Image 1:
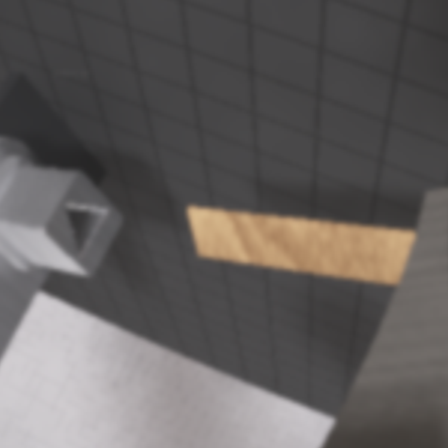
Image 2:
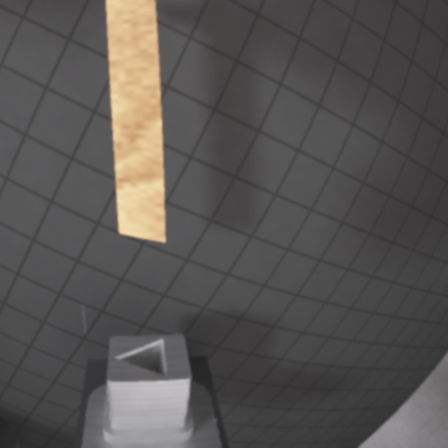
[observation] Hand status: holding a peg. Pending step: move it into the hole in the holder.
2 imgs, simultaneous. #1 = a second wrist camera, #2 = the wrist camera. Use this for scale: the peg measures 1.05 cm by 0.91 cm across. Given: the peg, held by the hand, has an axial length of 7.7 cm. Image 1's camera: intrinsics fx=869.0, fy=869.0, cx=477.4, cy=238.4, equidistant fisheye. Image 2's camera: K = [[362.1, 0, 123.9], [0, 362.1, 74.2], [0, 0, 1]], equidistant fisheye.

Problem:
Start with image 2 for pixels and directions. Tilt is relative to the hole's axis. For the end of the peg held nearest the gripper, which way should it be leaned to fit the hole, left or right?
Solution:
right
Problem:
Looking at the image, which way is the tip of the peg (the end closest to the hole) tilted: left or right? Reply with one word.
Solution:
right
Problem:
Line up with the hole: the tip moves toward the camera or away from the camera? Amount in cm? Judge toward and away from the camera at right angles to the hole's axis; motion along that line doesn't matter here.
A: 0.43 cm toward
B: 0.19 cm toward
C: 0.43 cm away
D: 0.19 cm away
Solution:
A
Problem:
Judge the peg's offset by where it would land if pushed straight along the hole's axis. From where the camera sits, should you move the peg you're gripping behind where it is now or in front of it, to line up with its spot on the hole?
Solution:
In front
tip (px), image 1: (203, 225)
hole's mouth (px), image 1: (85, 224)
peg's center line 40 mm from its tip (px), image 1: (371, 246)
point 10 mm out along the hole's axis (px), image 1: (114, 229)
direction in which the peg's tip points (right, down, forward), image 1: [-0.91, -0.10, 0.41]
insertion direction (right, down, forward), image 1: [-0.91, -0.12, 0.39]
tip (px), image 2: (148, 231)
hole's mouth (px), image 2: (148, 357)
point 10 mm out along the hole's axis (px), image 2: (148, 327)
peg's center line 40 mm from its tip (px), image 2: (139, 35)
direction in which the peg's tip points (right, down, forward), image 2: [0.05, 1.00, 0.02]
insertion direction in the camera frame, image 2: [0.02, 1.00, 0.02]
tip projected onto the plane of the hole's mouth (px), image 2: (148, 345)
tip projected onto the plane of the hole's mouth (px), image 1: (94, 209)
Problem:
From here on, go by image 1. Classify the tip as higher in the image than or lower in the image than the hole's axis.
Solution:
higher
